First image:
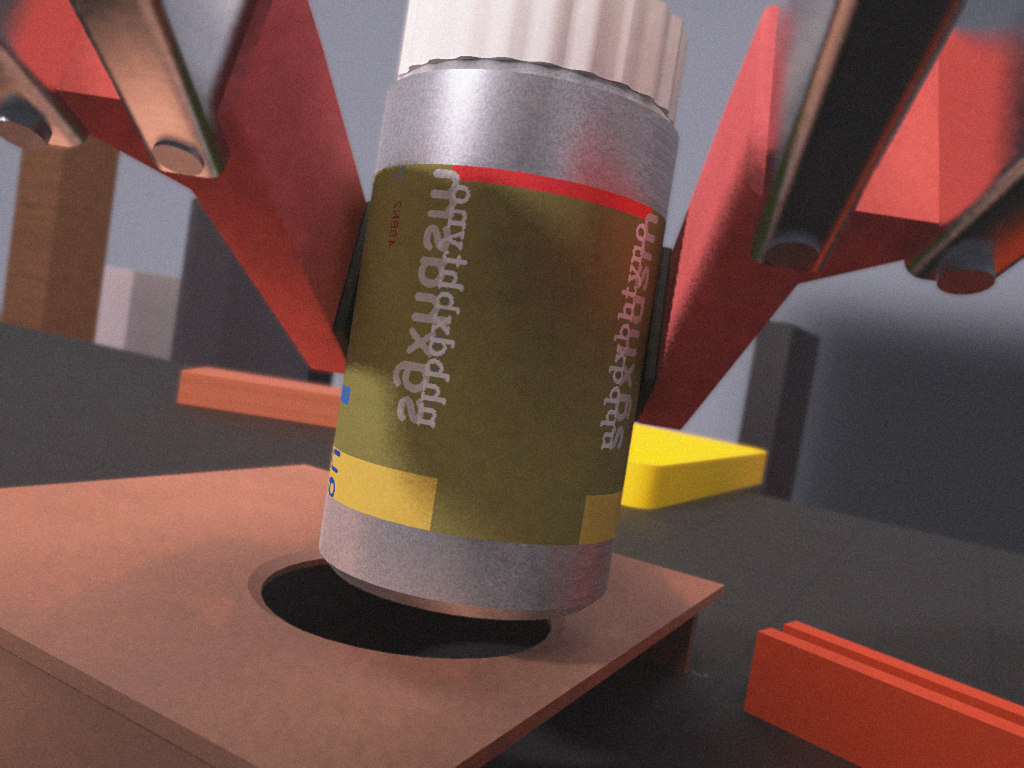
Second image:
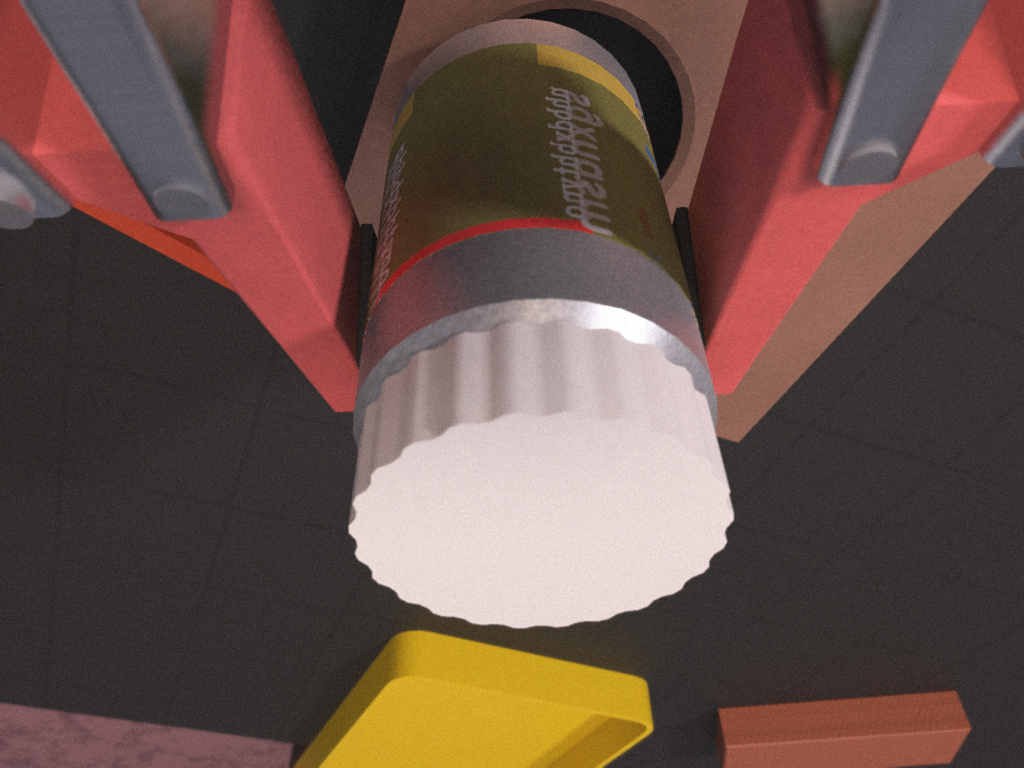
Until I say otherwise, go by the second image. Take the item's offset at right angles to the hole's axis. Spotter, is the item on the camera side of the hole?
Yes
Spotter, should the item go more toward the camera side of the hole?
No
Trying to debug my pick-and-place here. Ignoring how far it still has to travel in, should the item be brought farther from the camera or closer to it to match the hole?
Farther
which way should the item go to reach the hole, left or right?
right
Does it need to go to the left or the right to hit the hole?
right
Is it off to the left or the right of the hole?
left
